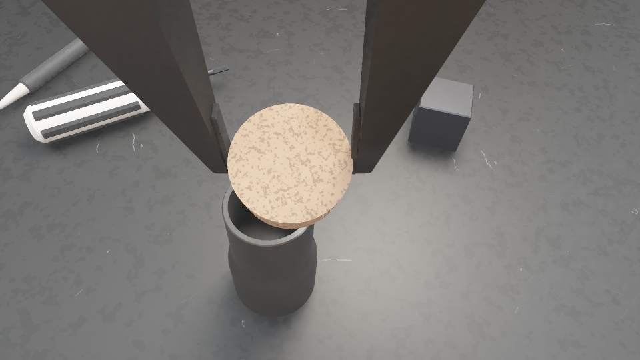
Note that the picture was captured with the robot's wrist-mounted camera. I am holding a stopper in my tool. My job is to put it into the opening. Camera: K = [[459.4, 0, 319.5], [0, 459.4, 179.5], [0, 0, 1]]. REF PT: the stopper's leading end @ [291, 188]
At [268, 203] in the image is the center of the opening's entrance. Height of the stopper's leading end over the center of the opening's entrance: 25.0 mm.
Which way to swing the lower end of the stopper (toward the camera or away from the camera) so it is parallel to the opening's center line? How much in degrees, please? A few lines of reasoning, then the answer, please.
If it were straight, the stopper would be seen about 34° from end-on
It's seen about 14° from end-on
Its back end leans 34 - 14 = 20° toward the camera, so its lower end points away from the camera
Answer: toward, 20°

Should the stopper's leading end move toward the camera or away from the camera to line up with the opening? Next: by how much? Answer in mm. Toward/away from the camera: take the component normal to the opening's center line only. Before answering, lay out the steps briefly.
Lower end at [291, 188], opening at [268, 203]
Gap along the axis ≈ 25.0 mm
Pushed straight in, it lands at [291, 229]
Its miss has a component of 26.5 px toward the camera
Scale that way ≈ 2.48 px/mm
Offset = 26.5 / 2.48 = 10.7 mm
Answer: away, 10.7 mm

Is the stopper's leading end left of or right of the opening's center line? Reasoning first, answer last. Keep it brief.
Lower end at [291, 188], opening at [268, 203]
Gap along the axis ≈ 25.0 mm
Pushed straight in, it lands at [291, 229]
Its miss has a component of 21.5 px right
Scale that way ≈ 2.87 px/mm
Offset = 21.5 / 2.87 = 7.5 mm
Answer: right
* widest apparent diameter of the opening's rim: 82 px
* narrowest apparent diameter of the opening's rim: 69 px
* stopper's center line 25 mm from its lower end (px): [290, 164]
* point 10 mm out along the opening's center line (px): [267, 188]
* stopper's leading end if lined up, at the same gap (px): [265, 161]
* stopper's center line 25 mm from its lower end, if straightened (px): [290, 134]
